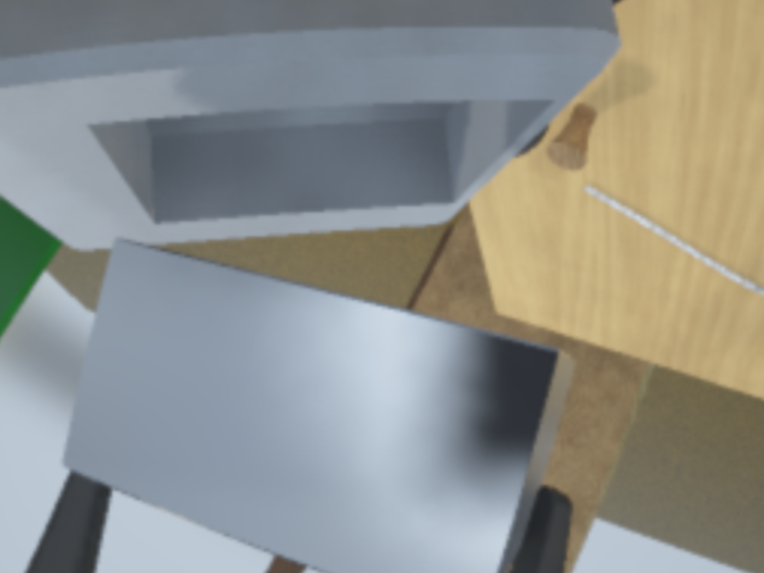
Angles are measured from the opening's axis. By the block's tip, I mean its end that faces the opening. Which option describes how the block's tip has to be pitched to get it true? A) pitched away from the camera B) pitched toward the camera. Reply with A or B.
A

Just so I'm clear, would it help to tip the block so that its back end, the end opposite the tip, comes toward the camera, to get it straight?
Yes

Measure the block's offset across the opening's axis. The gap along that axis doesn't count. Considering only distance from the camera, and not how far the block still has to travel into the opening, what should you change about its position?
Move it farther from the camera

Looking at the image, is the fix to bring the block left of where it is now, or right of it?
The fix is to bring it left.

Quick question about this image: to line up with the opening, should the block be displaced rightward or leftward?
It should be displaced leftward.

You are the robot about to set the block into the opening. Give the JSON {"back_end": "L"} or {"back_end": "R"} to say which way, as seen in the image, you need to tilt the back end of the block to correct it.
{"back_end": "R"}

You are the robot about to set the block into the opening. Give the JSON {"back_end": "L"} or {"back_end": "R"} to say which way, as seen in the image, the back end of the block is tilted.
{"back_end": "L"}
